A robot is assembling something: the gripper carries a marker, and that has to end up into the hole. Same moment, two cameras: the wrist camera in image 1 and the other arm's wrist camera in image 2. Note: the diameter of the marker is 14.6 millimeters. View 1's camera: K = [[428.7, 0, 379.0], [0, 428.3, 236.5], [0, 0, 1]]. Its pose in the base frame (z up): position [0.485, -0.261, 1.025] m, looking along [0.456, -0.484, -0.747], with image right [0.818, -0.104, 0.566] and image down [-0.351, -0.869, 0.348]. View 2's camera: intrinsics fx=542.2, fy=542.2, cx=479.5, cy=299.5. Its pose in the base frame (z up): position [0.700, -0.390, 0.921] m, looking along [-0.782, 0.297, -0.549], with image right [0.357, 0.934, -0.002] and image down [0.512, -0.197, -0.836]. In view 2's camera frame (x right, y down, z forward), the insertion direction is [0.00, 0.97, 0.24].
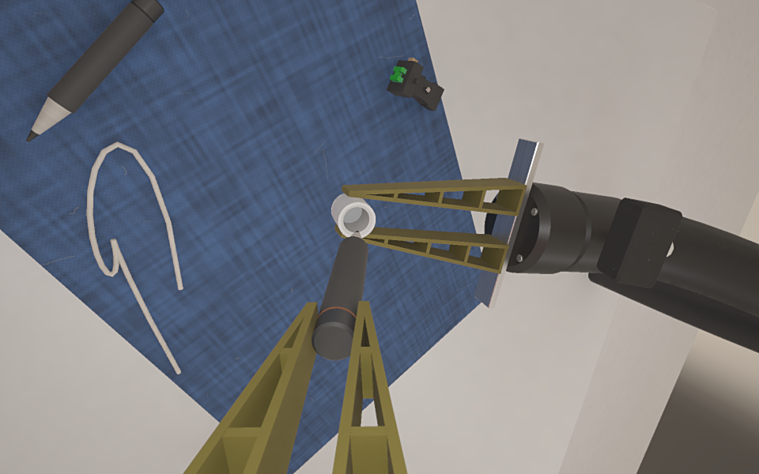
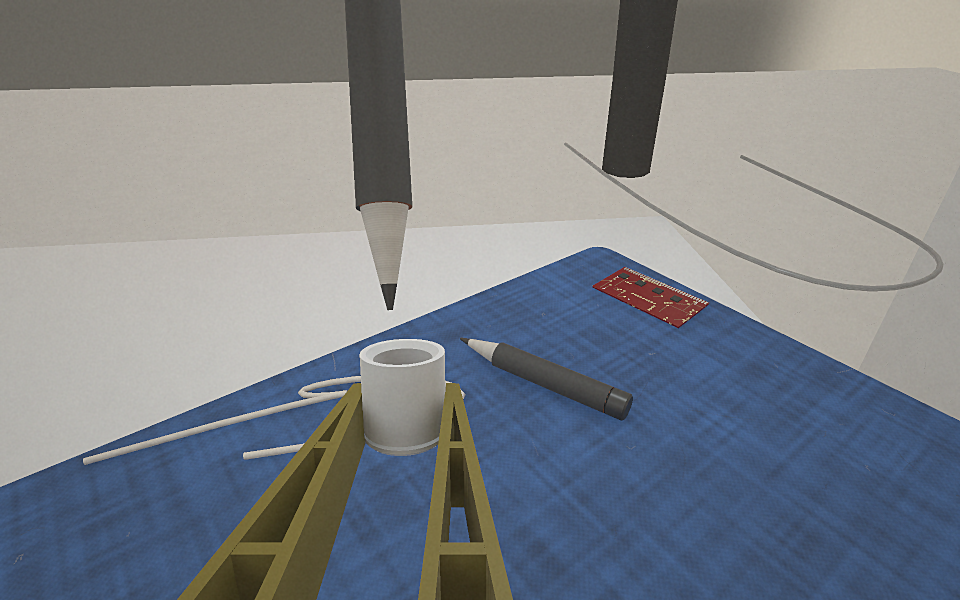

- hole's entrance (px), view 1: (357, 220)
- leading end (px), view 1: (357, 231)
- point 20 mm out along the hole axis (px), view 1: (365, 232)
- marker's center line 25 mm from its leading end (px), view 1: (353, 248)
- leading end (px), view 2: (390, 310)
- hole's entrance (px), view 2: (402, 351)
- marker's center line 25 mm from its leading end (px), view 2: (384, 214)
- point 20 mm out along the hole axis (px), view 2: (399, 276)
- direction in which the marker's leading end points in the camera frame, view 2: [0.06, 1.00, -0.05]
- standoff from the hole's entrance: 10.8 mm
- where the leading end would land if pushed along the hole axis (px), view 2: (391, 349)
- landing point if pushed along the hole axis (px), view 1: (353, 225)
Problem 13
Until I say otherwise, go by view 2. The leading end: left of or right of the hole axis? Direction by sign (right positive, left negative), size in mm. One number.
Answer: -2.8
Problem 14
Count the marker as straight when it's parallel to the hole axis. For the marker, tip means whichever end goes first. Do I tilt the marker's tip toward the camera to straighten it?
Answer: No.
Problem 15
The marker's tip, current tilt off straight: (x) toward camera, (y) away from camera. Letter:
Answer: x
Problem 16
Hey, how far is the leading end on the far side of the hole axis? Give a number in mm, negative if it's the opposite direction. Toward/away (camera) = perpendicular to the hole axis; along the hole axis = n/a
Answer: 2.2
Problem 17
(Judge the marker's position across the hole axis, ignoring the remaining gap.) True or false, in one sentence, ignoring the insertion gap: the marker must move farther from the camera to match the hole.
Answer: False, it must not move farther from the camera.
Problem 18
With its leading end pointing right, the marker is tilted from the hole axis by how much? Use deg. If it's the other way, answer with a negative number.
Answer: 1.0
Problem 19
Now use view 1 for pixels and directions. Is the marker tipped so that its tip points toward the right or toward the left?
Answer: Its tip points toward the right.
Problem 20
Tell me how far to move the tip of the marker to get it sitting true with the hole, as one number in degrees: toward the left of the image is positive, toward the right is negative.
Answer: 17.0°
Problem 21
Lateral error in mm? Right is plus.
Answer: -2.3 mm
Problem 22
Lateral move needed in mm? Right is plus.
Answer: 2.3 mm
